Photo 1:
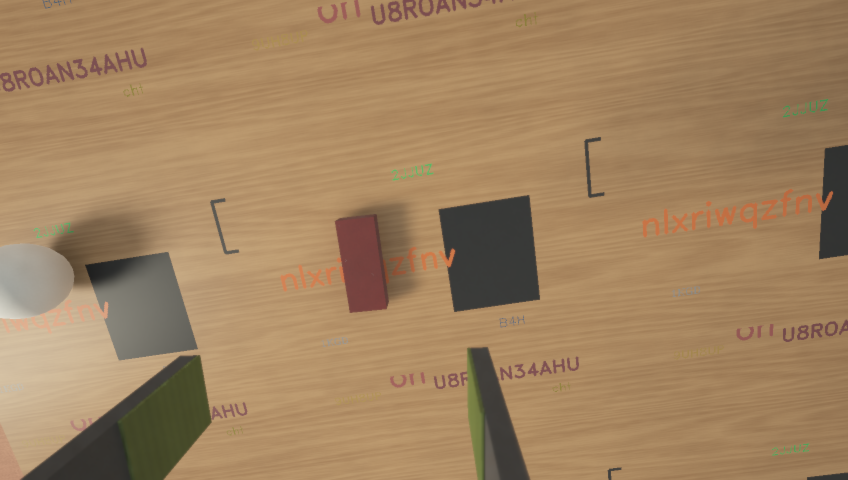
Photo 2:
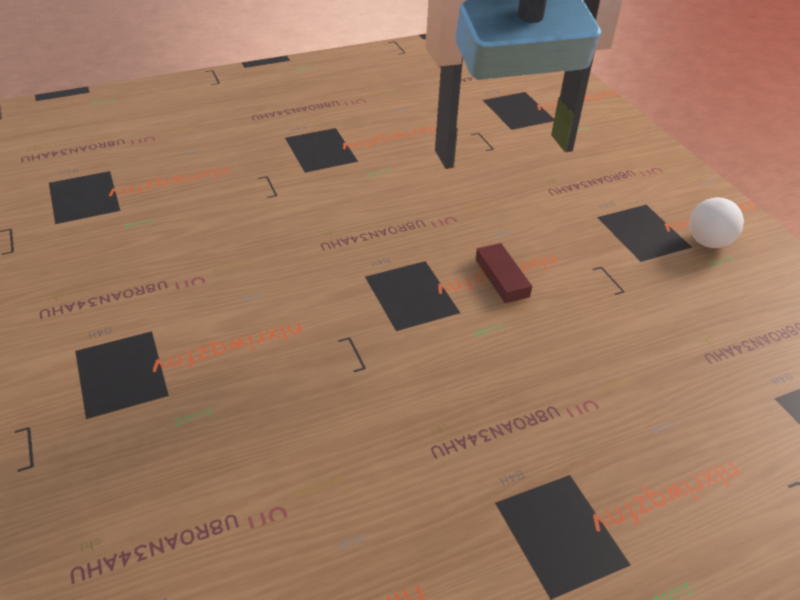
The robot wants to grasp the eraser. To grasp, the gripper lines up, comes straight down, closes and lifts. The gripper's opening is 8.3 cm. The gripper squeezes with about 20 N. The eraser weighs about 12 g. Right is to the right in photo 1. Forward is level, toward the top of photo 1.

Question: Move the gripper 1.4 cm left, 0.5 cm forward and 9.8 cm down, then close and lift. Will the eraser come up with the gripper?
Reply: No

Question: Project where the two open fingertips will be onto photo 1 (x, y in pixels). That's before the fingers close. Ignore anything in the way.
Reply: (281, 279) and (426, 275)

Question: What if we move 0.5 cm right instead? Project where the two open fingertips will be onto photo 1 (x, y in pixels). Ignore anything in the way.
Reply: (221, 389) and (482, 382)

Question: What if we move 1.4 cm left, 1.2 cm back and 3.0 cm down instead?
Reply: (220, 371) and (424, 366)
